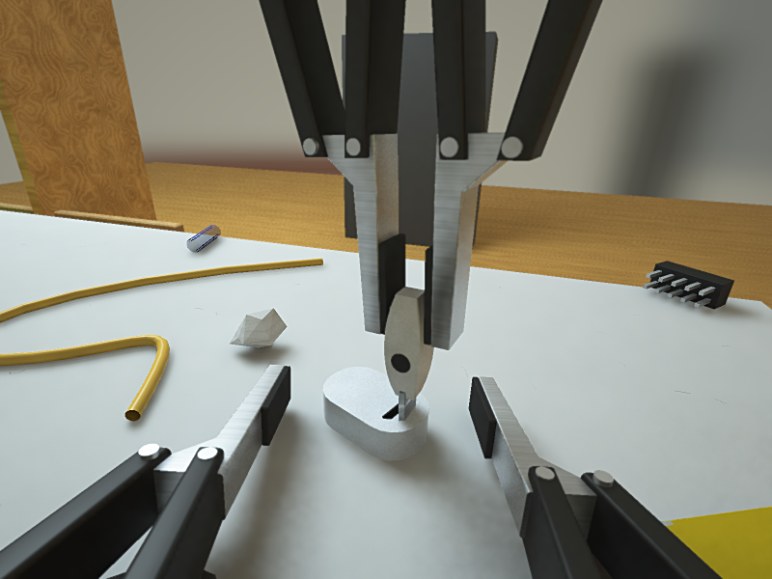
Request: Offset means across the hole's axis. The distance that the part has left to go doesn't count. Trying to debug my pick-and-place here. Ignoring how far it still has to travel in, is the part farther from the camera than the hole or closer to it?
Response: Closer
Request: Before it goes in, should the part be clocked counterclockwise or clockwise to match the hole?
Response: clockwise
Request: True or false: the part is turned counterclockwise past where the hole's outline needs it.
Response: True
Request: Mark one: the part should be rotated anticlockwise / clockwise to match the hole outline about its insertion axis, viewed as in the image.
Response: clockwise
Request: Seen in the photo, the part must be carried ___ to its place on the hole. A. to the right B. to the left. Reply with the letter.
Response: B
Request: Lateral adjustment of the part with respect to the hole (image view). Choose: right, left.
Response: Left
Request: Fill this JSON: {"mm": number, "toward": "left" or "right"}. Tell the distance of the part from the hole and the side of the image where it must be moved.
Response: {"mm": 4.1, "toward": "left"}
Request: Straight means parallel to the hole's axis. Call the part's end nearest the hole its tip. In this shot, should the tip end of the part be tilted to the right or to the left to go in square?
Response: It should be tilted to the left.
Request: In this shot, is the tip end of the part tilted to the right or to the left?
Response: It's tilted to the right.
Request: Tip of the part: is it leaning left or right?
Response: Right.
